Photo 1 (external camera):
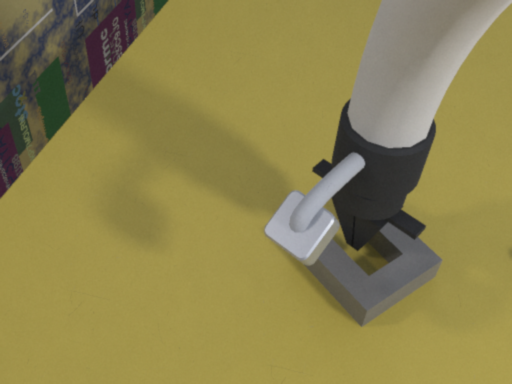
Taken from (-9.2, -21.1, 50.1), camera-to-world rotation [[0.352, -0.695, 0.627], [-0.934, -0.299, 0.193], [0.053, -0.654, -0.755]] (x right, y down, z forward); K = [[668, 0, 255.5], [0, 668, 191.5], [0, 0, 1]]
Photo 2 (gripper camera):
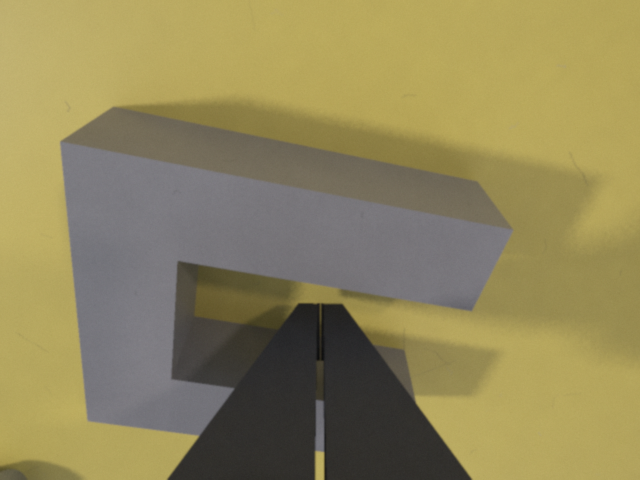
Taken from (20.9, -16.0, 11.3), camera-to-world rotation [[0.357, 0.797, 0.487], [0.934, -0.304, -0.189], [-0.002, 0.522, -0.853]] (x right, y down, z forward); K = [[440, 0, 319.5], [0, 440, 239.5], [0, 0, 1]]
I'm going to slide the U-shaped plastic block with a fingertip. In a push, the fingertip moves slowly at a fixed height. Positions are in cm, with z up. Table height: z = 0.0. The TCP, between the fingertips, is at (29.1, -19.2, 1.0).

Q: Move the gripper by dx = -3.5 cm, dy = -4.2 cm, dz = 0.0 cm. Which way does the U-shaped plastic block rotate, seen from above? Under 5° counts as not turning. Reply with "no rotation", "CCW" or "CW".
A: no rotation
